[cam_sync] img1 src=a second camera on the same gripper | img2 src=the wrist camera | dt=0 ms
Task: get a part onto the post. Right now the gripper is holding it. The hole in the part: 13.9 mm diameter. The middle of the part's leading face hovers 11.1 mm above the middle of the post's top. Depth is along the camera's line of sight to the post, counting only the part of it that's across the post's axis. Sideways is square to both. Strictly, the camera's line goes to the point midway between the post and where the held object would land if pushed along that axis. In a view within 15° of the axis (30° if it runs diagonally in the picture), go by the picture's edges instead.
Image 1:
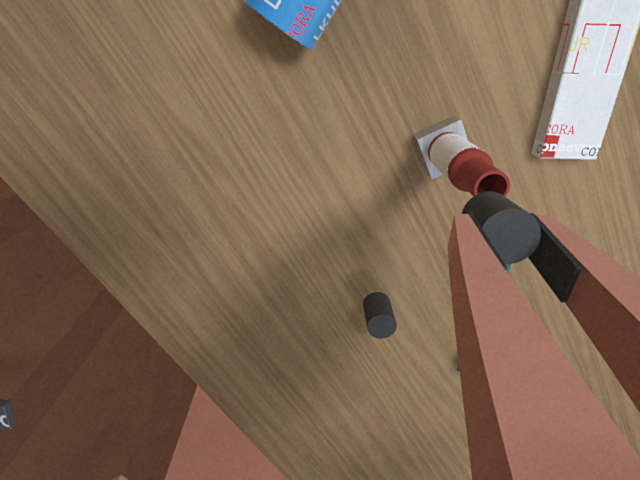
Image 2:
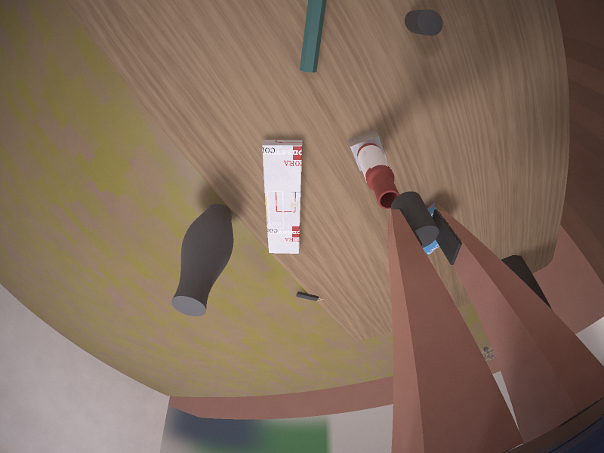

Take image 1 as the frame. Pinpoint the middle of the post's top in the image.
[492, 188]
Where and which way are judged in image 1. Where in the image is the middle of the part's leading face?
[486, 215]
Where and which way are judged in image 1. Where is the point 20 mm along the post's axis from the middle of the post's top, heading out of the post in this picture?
[516, 208]
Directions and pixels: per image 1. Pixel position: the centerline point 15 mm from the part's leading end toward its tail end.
[500, 228]
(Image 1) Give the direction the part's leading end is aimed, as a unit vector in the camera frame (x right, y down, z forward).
[0.10, -0.32, 0.94]
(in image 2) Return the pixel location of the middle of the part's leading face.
[405, 203]
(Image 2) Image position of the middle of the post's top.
[389, 200]
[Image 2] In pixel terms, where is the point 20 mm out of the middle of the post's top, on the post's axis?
[398, 223]
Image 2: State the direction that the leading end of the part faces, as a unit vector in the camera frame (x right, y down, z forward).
[-0.11, -0.73, 0.67]
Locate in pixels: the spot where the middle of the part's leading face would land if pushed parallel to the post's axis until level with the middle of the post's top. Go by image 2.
[400, 191]
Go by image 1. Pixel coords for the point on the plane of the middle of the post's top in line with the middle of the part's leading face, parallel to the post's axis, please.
[475, 204]
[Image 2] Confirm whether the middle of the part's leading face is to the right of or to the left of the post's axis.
right
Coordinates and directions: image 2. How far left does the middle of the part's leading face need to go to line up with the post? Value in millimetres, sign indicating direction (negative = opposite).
+7.5
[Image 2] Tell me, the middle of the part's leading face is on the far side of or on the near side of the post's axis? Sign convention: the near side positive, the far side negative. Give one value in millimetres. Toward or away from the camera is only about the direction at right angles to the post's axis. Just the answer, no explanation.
+2.6
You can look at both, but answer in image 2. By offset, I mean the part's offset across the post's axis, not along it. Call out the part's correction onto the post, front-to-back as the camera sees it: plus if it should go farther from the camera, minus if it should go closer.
+2.6 mm
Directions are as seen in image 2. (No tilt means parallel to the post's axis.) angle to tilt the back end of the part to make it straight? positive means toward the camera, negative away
+9°
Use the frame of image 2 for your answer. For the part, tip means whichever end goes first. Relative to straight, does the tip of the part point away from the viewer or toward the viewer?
toward
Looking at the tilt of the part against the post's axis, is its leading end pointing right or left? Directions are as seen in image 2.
left
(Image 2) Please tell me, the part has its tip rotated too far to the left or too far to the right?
Too far to the left.
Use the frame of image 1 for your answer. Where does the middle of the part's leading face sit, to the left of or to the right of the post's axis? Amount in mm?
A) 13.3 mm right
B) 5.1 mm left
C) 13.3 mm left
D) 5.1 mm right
B
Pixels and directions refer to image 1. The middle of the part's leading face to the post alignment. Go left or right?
right
